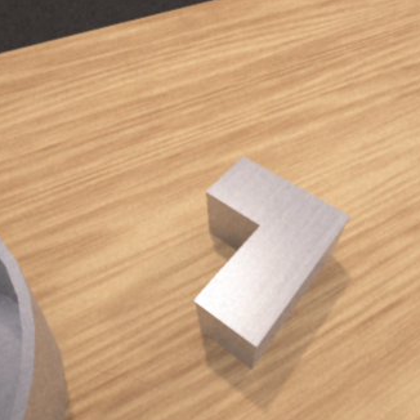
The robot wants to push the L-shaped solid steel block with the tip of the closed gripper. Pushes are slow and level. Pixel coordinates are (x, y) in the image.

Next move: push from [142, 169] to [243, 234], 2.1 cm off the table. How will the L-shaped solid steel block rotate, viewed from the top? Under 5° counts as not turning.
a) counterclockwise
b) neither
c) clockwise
b
